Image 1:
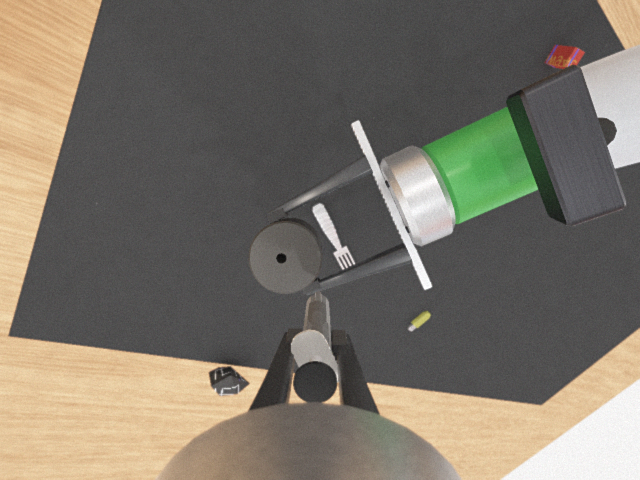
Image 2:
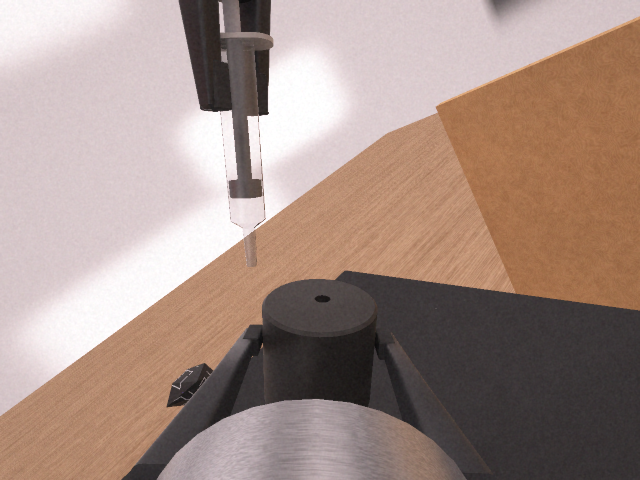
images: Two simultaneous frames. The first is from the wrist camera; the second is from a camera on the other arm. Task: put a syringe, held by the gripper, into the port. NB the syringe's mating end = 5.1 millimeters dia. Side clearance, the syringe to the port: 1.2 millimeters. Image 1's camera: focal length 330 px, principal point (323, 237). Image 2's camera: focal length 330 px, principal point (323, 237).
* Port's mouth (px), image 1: (281, 258)
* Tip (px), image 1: (318, 294)
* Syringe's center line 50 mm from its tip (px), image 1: (317, 328)
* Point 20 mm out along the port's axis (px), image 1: (277, 263)
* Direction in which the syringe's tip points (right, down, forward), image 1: [0.00, -0.17, 0.99]
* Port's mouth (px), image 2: (322, 298)
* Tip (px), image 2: (252, 265)
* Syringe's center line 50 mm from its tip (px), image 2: (241, 135)
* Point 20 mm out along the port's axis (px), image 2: (323, 258)
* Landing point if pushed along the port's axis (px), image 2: (253, 313)
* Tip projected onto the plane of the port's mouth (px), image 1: (318, 285)
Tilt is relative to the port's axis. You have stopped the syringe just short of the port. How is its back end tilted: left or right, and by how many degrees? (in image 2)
Left, 3°
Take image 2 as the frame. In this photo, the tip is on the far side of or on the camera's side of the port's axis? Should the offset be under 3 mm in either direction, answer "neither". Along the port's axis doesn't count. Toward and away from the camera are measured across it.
Camera's side
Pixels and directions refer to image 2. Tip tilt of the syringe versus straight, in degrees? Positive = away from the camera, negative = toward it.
-2°
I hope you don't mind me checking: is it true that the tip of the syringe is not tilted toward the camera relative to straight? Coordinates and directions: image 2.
No
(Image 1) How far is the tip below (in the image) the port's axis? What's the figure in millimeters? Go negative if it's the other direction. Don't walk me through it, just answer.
20
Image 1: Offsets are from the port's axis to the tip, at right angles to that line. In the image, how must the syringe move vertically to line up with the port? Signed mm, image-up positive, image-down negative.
+20 mm
